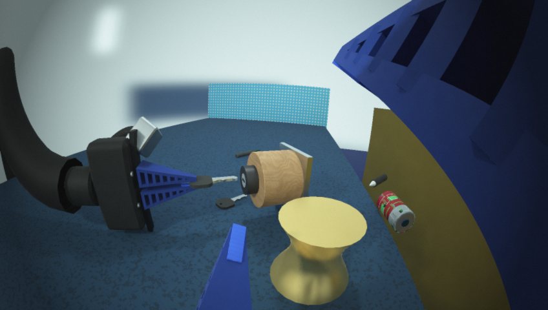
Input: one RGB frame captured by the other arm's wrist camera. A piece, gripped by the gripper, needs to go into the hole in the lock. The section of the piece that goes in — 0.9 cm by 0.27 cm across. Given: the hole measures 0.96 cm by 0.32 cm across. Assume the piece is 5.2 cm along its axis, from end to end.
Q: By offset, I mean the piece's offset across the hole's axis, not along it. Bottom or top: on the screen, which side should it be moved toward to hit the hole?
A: bottom
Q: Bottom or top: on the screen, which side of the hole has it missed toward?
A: top
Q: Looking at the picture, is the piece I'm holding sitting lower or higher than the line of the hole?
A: higher
